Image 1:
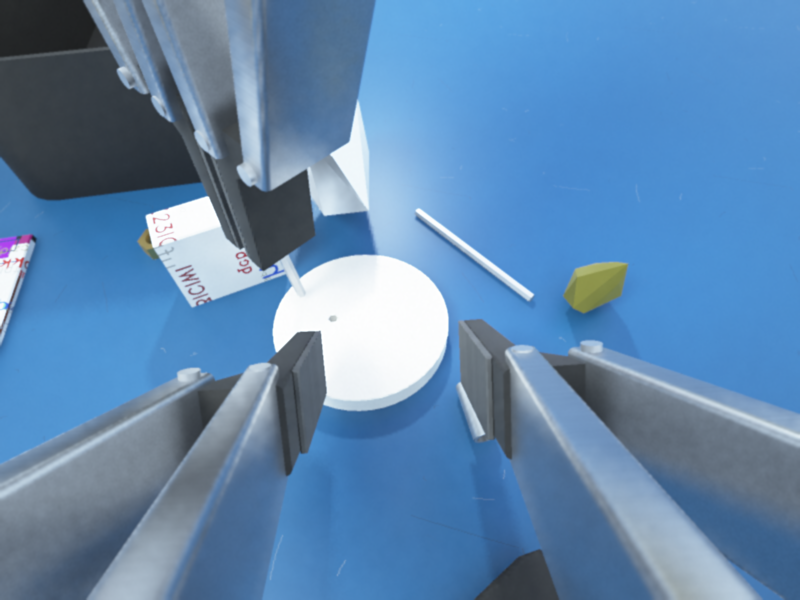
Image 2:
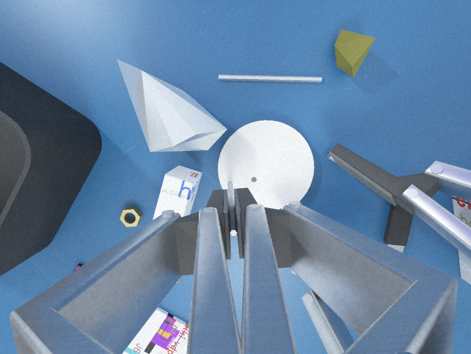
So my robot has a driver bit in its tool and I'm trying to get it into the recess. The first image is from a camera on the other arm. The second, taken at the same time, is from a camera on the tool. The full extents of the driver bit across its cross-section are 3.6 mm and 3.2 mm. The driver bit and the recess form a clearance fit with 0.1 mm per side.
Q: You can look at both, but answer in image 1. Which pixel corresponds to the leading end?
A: (301, 294)

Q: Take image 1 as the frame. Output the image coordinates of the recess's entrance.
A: (333, 318)

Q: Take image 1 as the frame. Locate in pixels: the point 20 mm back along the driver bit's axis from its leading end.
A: (287, 265)

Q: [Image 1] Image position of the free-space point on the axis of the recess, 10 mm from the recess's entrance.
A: (329, 302)

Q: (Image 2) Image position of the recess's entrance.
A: (254, 179)

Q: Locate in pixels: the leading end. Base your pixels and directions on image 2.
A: (230, 183)

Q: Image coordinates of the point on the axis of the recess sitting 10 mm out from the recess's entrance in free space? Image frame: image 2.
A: (254, 182)

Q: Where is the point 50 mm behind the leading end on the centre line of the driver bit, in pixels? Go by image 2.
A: (232, 215)

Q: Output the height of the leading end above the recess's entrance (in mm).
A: 2 mm

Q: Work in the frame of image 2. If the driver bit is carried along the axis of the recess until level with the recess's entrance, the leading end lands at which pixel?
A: (230, 182)

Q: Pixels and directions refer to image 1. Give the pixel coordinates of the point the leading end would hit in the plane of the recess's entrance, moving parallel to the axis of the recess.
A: (302, 296)

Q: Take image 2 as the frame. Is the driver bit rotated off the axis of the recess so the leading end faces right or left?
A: Left

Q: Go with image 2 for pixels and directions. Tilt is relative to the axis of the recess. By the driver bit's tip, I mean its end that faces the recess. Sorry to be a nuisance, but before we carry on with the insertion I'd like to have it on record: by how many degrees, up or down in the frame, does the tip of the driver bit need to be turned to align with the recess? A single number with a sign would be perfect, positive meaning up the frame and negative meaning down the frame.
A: -7°

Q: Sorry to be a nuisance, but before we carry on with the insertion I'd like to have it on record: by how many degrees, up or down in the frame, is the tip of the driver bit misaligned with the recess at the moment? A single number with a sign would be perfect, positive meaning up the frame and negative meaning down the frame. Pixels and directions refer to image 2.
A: +7°

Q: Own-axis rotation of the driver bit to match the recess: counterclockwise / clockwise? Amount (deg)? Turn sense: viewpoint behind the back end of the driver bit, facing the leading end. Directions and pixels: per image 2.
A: Can't tell exactly from this view: probably between 18° clockwise and 10° counterclockwise. A closer look or another angle would help.

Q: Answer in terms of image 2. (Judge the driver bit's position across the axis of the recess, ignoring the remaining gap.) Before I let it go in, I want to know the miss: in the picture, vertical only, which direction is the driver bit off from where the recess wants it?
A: Down

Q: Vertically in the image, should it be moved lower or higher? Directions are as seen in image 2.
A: Higher

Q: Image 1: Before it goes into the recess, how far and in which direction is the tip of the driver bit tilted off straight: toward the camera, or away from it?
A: 7° away from the camera

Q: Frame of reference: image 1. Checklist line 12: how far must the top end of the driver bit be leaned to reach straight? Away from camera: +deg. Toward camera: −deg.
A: 7°
